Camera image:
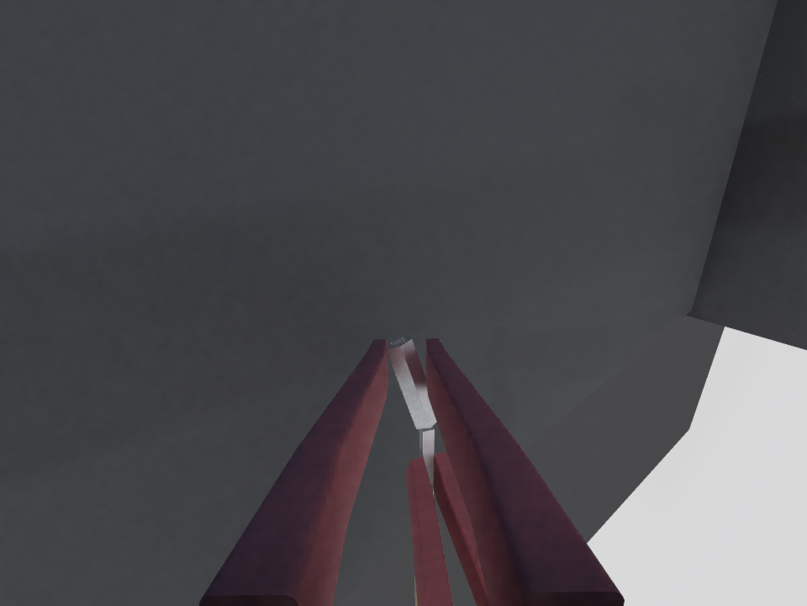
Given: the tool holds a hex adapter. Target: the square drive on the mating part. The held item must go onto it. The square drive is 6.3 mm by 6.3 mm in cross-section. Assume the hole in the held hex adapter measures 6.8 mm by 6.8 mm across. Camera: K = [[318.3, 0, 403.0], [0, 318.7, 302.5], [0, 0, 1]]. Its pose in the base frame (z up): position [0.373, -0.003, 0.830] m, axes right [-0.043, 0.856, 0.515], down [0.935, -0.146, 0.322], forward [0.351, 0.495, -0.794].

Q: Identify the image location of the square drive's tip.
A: (426, 426)
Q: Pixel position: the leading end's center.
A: (426, 420)
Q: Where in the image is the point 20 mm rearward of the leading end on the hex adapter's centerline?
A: (414, 386)
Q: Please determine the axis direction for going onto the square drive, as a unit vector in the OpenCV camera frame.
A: [0.01, 0.97, 0.26]
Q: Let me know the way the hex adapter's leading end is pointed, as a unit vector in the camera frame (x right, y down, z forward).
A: [0.33, 0.92, 0.20]
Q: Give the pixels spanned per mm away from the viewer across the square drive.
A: 1.2
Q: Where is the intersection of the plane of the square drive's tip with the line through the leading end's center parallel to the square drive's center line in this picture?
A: (426, 428)
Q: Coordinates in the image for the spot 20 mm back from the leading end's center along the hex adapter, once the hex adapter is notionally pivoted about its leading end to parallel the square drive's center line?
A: (427, 384)
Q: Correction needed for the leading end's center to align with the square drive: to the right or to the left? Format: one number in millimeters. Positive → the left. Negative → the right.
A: 0
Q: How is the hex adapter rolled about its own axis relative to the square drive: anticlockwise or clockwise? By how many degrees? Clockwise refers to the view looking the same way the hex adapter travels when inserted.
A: 4° clockwise
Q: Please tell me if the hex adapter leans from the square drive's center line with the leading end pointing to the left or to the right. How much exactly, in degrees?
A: 19° right
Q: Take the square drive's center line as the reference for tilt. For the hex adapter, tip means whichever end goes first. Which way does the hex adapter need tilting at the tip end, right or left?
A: Left
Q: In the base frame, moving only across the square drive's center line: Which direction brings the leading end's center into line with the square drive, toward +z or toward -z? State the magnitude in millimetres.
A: 1 mm -z
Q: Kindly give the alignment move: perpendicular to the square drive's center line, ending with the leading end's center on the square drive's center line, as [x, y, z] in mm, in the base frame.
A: [0.1, 0.8, -1.2]
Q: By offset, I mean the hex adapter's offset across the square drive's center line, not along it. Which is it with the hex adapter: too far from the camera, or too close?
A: Too close to the camera, 1 mm.
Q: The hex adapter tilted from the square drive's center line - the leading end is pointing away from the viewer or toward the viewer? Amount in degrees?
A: 2° toward
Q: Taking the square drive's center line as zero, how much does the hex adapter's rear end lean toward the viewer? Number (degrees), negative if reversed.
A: -2
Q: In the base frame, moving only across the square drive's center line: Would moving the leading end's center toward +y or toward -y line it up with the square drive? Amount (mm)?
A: 1 mm +y
